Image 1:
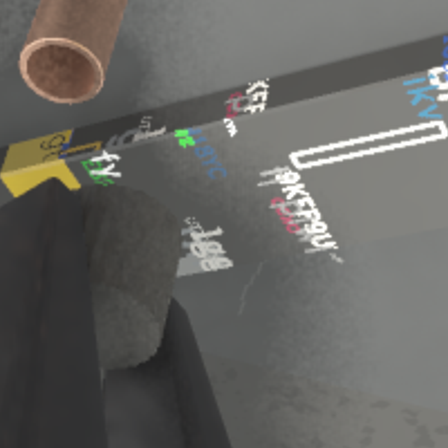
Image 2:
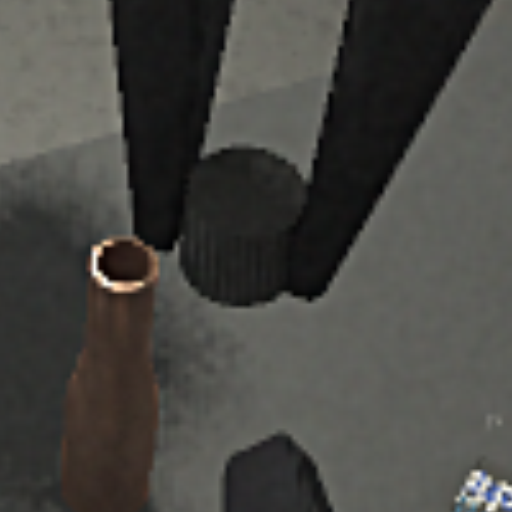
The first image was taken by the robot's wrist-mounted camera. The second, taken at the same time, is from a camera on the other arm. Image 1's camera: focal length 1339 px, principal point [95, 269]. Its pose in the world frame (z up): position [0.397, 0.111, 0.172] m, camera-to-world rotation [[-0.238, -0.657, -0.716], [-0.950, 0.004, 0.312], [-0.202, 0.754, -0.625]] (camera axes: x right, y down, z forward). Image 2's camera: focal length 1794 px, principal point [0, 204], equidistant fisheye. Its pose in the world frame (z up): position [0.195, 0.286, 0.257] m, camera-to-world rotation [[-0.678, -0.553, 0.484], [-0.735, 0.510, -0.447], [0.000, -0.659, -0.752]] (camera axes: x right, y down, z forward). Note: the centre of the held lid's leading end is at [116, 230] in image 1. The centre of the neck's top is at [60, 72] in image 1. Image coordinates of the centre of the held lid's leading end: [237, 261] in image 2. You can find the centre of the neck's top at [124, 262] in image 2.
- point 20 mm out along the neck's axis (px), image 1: [19, 197]
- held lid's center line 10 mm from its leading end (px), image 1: [98, 295]
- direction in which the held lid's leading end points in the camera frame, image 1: [0.21, -0.75, 0.62]
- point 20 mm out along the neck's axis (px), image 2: [132, 168]
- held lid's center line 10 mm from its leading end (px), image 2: [244, 213]
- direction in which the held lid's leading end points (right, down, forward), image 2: [0.01, 0.66, 0.76]
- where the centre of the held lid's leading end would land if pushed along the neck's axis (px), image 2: [229, 308]
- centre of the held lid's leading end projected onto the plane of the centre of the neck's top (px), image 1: [132, 169]
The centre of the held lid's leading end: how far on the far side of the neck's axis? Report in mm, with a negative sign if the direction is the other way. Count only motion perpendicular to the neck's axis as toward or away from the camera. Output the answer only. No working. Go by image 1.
+12.1
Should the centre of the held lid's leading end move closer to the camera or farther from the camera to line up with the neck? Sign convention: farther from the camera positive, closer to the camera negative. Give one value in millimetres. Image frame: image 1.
-12.1
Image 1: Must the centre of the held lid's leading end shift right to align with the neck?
no
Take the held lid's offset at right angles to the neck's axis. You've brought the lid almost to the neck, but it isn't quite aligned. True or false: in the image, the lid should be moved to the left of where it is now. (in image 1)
True
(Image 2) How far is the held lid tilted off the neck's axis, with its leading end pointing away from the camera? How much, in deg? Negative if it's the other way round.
+0.3
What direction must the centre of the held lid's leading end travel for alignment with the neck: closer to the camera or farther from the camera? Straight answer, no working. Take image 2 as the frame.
farther
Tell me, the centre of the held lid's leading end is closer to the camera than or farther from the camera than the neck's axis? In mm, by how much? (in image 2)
closer, 5.9 mm
